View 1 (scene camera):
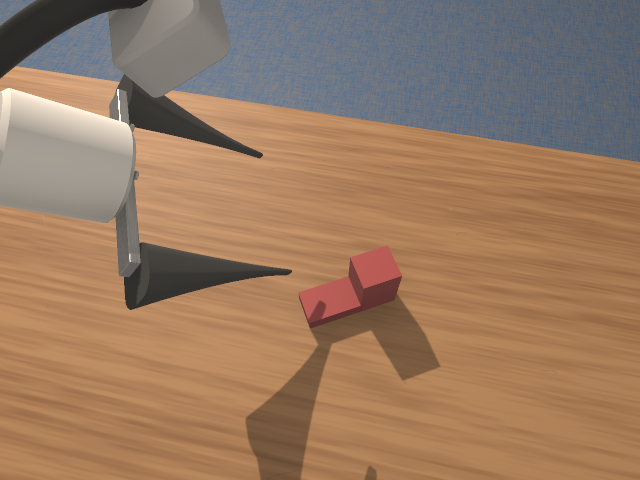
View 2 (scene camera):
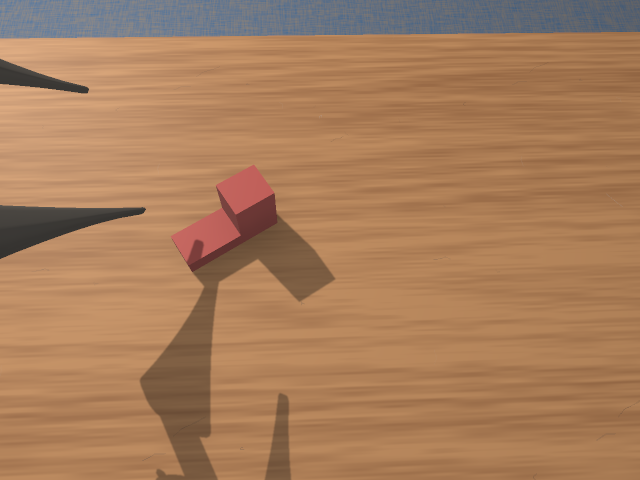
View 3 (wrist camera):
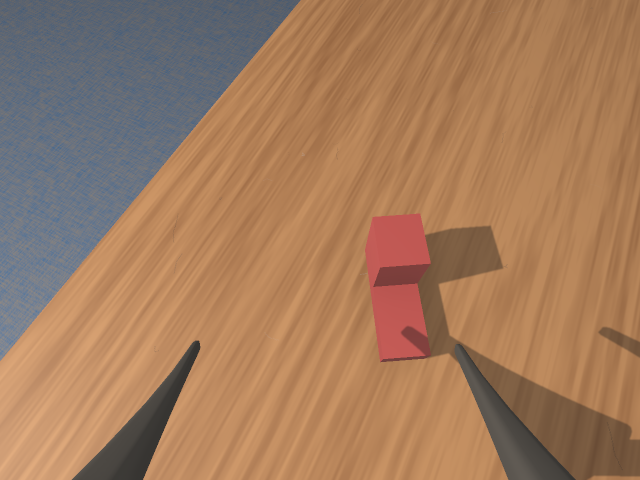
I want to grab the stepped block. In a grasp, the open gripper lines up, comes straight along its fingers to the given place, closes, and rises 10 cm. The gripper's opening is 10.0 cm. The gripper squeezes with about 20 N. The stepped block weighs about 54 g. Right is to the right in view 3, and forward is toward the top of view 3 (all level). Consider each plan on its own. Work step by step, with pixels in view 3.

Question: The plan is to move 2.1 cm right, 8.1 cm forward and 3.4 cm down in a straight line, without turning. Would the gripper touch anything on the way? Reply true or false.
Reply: Path of the gripper's tip: [326, 346] to [362, 208]
Height above the table: 9.1 cm to 5.8 cm
Nothing is in the way.
Answer: false

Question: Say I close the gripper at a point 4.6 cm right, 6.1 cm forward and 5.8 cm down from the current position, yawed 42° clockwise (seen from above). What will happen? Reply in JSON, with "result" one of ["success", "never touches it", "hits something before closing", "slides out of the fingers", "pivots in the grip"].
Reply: Open fingertips: [340, 209] and [474, 314]
Their height above the table: 3.3 cm
Way in: clear.
The fingers overlap it by 2.4 cm from their tips.
They meet a corner or a slope.
That's too steep for friction to hold.
Answer: {"result": "slides out of the fingers"}

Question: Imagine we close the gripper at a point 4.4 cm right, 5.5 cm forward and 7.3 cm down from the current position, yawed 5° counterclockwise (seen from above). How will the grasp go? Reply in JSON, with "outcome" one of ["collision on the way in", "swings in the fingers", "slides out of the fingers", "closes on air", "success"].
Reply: Open fingertips: [317, 281] and [475, 270]
Their height above the table: 1.9 cm
Way in: clear.
The fingers overlap it by 0.8 cm from their tips.
Width at the pads: 2.7 cm
Once gripped, the pads press on it head-on.
Weight: about 54 g
Center of mass: [395, 274]
The pads can hold that.
Answer: {"outcome": "success"}

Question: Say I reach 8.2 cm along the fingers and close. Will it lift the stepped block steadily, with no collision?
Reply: Open fingertips: [242, 251] and [412, 252]
Their height above the table: 3.9 cm
Way in: a finger hits the stepped block at [417, 264].
Answer: No
